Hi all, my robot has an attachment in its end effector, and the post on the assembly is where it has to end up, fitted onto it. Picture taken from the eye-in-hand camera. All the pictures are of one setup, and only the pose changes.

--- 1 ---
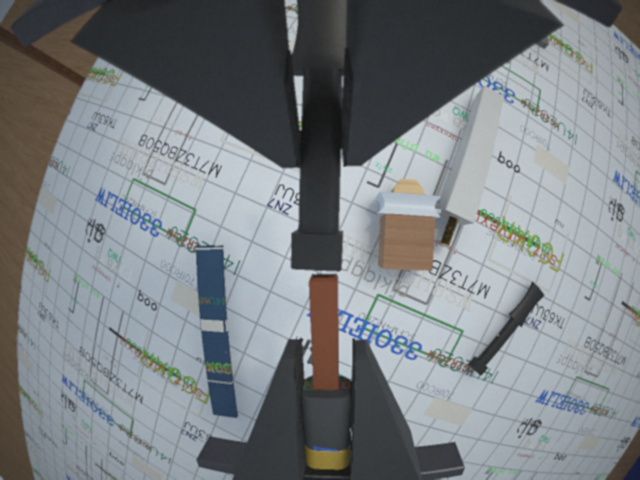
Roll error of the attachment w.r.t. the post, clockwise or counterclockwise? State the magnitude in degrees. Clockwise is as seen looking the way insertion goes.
0°
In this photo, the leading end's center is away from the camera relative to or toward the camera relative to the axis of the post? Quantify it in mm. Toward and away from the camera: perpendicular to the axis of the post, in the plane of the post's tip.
0 mm
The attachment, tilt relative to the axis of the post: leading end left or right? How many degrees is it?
left, 3°
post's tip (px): (323, 275)

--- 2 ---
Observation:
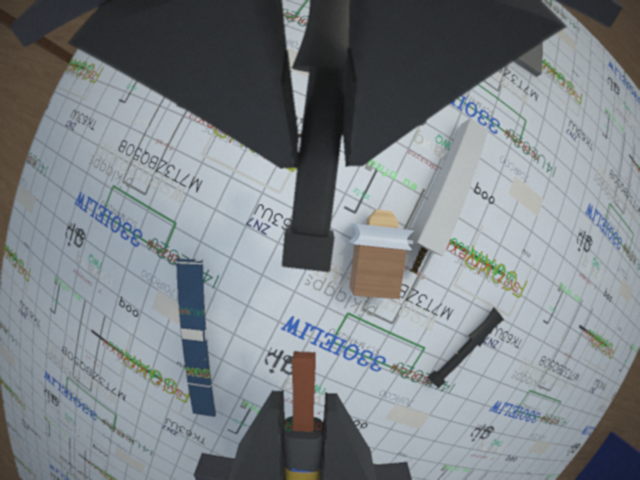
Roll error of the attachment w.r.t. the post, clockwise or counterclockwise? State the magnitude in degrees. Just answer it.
0°
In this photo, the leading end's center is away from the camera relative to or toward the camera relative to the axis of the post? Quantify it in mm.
toward, 2 mm
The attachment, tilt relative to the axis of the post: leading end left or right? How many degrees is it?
left, 4°
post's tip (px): (304, 354)
